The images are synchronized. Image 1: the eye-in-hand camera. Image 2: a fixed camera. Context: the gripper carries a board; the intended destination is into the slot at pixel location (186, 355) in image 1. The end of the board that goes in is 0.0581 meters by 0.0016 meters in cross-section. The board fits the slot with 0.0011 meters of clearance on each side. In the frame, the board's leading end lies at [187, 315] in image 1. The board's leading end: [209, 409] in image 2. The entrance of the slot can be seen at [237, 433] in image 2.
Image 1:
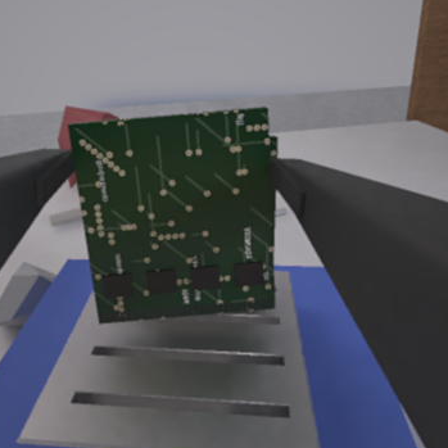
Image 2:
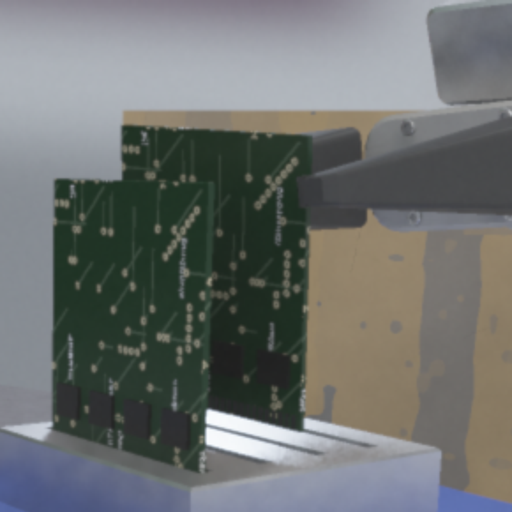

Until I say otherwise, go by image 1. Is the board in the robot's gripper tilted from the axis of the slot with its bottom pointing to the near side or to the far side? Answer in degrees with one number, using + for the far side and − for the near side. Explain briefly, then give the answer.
Bottom at [187, 315]
50 mm back along its center line: [173, 170]
If it were straight, that would be at [180, 175]
The difference has a component of 5.7 px to the far side
At about 1.26 px/mm, that's 5.7 / 1.26 = 4.5 mm
Its top leans asin(4.5 / 50) = 5° that way, so its bottom points to the near side
Answer: -5
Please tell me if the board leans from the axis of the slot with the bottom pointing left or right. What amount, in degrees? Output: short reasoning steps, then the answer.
Bottom at [187, 315]
50 mm back along its center line: [173, 170]
If it were straight, that would be at [180, 175]
The difference has a component of 7.3 px left
At about 3.39 px/mm, that's 7.3 / 3.39 = 2.2 mm
Its top leans asin(2.2 / 50) = 3° that way, so its bottom points right
Answer: Right, 3 degrees
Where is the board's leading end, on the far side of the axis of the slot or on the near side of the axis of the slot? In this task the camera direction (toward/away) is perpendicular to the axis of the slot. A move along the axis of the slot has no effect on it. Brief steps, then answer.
Image 1: bottom at [187, 315], slot at [186, 355]
Image 2: bottom at [209, 409], slot at [237, 433]
Let g be the gap along the axis, d the offset away from image 1's camera, and s the offset to the right in image 1
s ≈ 0.9 mm
In image 1 it looks 11.9 mm out along the axis: 0.72 g + 0.7 d = 11.9
In image 2 it looks 5.5 mm out along the axis: 0.98 g - 0.14 d + 0.12 s = 5.5
Solving: g = 6.9 mm, d = 9.9 mm
Answer: Far side
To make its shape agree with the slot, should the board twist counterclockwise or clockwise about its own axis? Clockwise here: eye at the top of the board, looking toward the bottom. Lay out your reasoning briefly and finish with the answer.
Across its bottom, its midline runs from [102, 322] to [272, 307]
Matched to the slot, that would run from [104, 315] to [274, 315]
So it's rolled about 8° counterclockwise
Answer: Clockwise
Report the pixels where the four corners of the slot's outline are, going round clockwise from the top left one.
[95, 345], [283, 355], [284, 365], [91, 354]
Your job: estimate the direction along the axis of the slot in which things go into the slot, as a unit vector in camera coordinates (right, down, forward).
[0.03, 0.94, 0.34]
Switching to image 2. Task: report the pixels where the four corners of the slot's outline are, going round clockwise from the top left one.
[159, 415], [170, 414], [327, 453], [316, 455]
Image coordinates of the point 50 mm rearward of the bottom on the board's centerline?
[210, 203]
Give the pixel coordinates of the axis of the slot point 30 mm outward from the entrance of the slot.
[242, 314]
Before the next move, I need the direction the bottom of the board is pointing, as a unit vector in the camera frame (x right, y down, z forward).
[-0.03, 0.96, 0.28]
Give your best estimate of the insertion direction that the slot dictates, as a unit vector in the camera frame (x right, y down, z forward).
[-0.05, 0.98, 0.18]
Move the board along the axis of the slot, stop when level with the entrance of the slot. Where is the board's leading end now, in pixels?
[208, 437]
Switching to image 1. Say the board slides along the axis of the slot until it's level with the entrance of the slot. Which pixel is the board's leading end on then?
[188, 332]
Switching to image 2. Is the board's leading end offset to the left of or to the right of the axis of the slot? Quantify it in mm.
Left, 7.2 mm
